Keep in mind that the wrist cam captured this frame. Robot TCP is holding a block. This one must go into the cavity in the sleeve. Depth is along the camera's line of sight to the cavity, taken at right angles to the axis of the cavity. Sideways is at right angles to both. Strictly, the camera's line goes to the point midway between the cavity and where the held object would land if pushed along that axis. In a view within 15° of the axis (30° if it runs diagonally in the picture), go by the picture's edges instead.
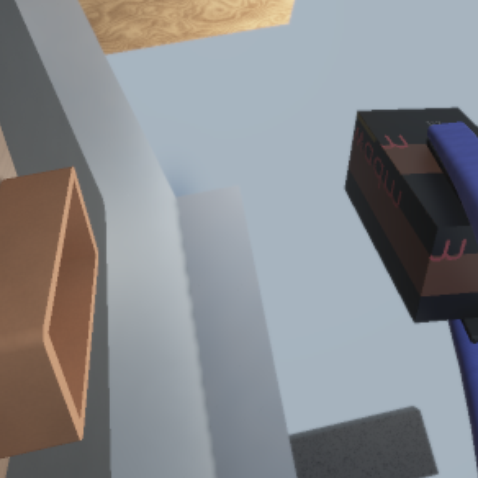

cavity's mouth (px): (76, 285)
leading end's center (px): (382, 204)
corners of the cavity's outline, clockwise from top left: (74, 179), (95, 254), (80, 420), (48, 333)
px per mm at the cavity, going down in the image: 4.6
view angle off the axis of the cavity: 77 degrees
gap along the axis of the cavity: 76.2 mm
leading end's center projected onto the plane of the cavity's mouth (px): (70, 267)
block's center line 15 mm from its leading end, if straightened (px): (440, 192)
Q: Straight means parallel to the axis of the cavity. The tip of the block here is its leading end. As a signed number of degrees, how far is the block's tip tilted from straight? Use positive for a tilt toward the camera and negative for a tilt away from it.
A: +7°
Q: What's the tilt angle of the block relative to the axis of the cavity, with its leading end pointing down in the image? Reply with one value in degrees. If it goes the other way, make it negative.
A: -7
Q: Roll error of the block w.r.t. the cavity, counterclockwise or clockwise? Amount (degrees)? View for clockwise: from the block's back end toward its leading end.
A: clockwise, 1 degree
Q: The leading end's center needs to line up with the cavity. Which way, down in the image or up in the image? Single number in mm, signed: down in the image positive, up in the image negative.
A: 4.1
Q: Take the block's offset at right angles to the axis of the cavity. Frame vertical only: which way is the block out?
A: Toward the top
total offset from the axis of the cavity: 6.1 mm
